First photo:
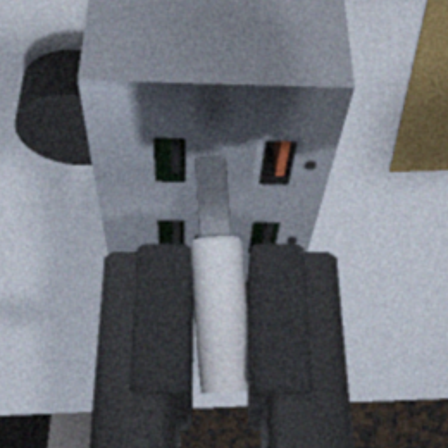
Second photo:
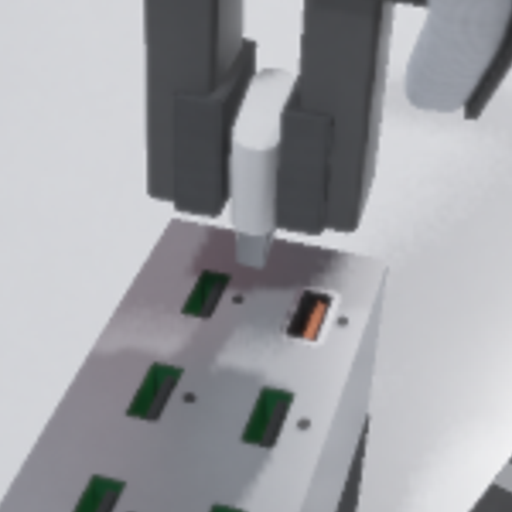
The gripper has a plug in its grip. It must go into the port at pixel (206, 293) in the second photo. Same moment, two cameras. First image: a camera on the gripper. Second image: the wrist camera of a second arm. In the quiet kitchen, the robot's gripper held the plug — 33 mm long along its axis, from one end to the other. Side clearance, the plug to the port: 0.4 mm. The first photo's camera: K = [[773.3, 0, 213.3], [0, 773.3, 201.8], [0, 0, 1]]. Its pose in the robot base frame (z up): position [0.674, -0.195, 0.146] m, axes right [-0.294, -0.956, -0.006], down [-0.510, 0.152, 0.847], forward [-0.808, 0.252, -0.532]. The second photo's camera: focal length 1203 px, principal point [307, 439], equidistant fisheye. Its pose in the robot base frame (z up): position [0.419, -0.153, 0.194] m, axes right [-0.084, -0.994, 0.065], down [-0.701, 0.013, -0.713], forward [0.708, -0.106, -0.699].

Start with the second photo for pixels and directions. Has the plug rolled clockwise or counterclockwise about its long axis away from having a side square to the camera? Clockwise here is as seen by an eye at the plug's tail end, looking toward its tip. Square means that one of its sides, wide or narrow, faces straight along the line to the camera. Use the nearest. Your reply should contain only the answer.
Clockwise

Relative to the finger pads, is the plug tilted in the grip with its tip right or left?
Left

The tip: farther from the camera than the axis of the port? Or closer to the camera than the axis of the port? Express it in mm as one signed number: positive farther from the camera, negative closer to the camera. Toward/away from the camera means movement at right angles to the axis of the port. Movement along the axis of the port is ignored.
6.5

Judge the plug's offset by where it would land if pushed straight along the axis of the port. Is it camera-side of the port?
No.

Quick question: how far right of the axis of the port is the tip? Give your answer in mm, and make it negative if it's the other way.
8.5

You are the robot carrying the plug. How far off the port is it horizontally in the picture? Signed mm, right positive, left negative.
+8.5 mm

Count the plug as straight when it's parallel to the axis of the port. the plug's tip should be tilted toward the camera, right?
yes

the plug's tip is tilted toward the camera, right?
no
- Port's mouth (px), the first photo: [169, 160]
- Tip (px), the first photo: [209, 167]
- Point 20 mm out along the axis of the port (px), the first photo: [165, 269]
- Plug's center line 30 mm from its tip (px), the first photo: [224, 371]
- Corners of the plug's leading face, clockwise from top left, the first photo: [194, 157], [225, 155], [223, 176], [195, 178]
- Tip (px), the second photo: [259, 238]
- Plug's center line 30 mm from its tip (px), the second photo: [265, 119]
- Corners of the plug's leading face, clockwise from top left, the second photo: [255, 207], [281, 213], [263, 270], [236, 263]
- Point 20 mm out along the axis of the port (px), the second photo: [208, 191]
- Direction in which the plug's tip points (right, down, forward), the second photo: [-0.06, 0.43, 0.90]
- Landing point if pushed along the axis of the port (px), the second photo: [257, 271]
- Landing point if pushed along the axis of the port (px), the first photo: [210, 129]
